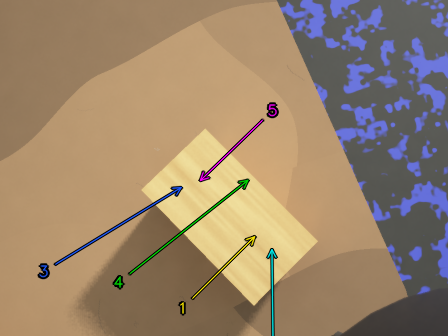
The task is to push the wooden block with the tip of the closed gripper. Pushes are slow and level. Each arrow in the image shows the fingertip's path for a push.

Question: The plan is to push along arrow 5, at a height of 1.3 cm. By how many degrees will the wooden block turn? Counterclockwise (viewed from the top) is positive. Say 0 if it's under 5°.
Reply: 28
